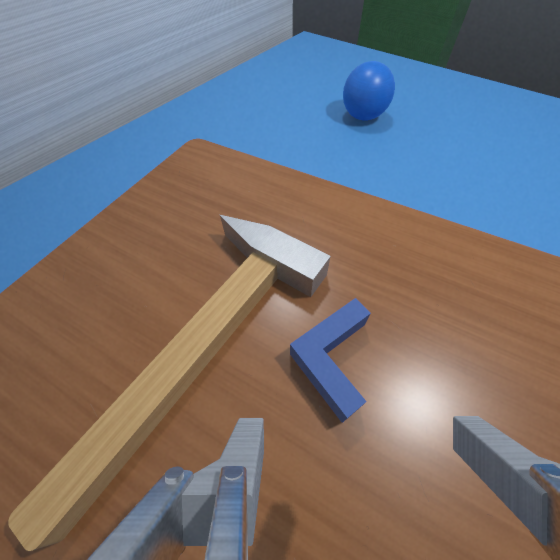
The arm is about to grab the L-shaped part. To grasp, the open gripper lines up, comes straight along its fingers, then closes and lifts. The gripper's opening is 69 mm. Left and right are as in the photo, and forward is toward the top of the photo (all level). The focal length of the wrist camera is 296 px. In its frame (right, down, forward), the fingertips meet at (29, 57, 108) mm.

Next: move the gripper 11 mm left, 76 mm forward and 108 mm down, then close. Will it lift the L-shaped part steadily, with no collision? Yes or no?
Yes

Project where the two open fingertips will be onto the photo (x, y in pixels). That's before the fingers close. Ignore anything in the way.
(262, 345) and (347, 344)

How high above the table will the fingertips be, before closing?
16 mm

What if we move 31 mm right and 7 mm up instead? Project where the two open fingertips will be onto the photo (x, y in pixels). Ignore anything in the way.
(350, 432) and (554, 430)
